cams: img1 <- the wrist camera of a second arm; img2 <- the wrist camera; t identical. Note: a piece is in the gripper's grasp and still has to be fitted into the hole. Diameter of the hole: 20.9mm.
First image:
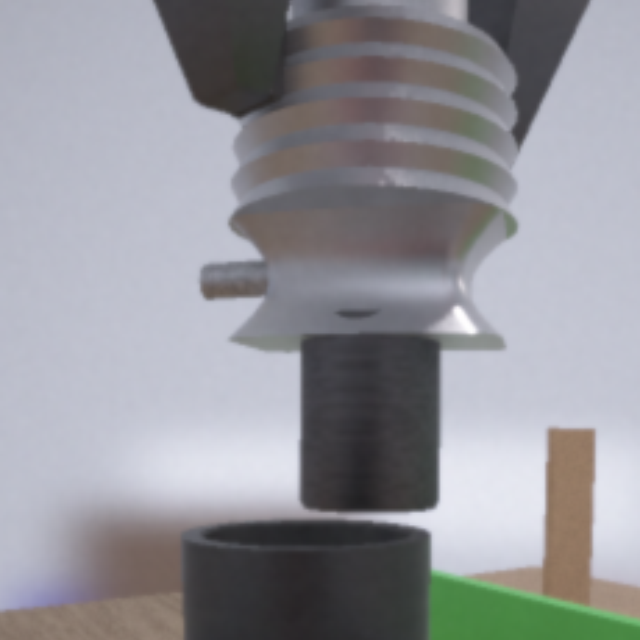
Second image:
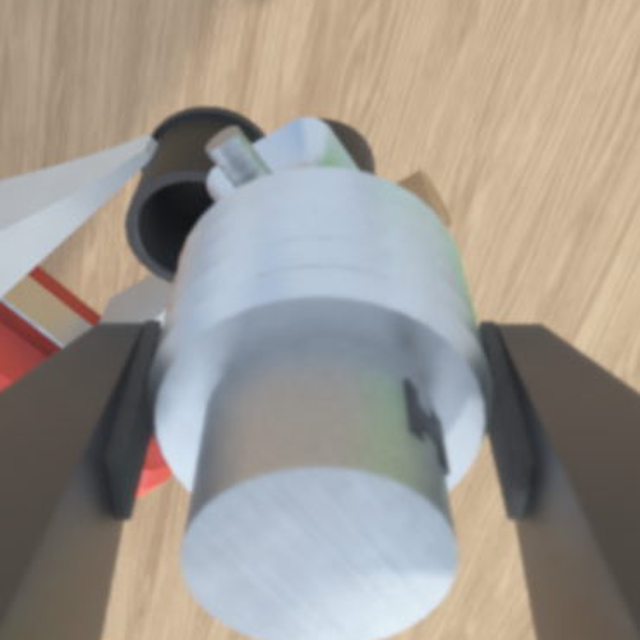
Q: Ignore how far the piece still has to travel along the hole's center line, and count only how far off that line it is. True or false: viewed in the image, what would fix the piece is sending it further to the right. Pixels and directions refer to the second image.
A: False
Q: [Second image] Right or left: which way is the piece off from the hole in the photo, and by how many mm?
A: Right, 20.8 mm
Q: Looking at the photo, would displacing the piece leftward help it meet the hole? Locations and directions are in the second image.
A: Yes
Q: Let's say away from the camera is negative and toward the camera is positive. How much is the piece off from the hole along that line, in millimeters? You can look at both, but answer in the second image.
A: +17.5 mm
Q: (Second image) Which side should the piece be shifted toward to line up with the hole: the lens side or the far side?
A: the far side
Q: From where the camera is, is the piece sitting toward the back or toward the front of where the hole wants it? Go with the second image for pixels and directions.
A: front
